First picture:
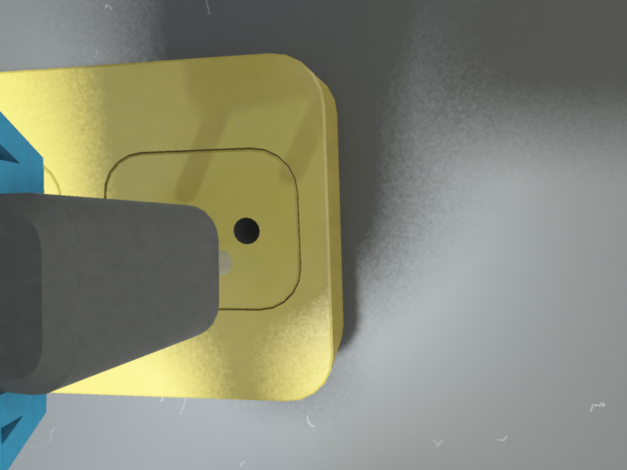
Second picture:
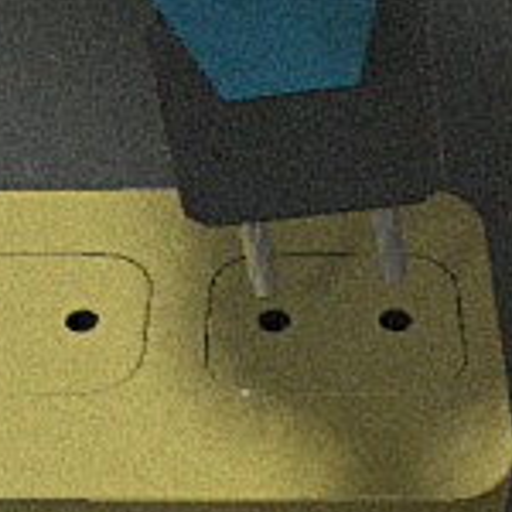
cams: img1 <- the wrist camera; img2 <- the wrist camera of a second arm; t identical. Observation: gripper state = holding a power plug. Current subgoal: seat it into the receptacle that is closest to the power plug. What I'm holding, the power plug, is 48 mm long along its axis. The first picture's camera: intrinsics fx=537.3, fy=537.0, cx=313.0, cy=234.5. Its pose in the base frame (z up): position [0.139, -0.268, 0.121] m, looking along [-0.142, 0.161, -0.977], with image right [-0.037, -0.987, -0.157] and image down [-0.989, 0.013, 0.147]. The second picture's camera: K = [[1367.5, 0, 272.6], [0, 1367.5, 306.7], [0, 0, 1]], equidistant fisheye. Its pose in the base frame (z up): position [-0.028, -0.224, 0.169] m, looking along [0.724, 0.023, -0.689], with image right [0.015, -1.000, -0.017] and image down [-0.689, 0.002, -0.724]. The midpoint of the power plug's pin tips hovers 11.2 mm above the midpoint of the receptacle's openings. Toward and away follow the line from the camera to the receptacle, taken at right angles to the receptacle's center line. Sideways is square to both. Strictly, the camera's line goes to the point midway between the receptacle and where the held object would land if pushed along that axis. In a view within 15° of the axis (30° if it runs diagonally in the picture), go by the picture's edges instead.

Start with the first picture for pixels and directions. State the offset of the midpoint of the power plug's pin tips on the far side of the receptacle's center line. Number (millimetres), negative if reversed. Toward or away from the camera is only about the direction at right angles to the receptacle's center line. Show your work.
The first picture: tip at (174, 261), receptacle at (200, 231)
The second picture: tip at (329, 284), receptacle at (334, 320)
Let g be the gap along the axis, d the offset away from the first picture's camera, and s the offset downward in the first picture
s ≈ 3.3 mm
In the first picture it looks 6.3 mm out along the axis: 0.38 g + 0.92 d - 0.04 s = 6.3
In the second picture it looks 5.3 mm out along the axis: 0.72 g - 0.28 d - 0.64 s = 5.3
Solving: g = 11.2 mm, d = 2.4 mm
Answer: +2.4
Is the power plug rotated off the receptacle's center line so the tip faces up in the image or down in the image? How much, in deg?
Down, 10°
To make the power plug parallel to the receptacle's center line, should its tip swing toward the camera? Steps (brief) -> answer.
Tip at (174, 261)
30 mm back along its center line: (46, 276)
If it were straight, that would be at (76, 308)
The difference has a component of 16.3 px away from the camera
At about 6.99 px/mm, that's 16.3 / 6.99 = 2.3 mm
Its back end leans asin(2.3 / 30) = 4° that way, so its tip points toward the camera
Answer: No
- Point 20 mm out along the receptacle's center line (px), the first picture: (156, 248)
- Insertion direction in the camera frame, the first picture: [0.16, -0.15, 0.98]
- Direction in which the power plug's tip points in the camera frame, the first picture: [0.29, -0.01, 0.96]
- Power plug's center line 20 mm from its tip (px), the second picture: (311, 169)
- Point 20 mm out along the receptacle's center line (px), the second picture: (336, 222)
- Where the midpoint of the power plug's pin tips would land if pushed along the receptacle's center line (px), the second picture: (329, 338)
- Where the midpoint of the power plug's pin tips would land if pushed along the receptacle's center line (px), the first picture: (197, 250)
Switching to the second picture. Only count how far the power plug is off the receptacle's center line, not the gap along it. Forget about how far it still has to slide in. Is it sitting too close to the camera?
Yes
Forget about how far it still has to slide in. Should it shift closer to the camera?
No
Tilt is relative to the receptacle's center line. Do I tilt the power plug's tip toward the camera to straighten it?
No.
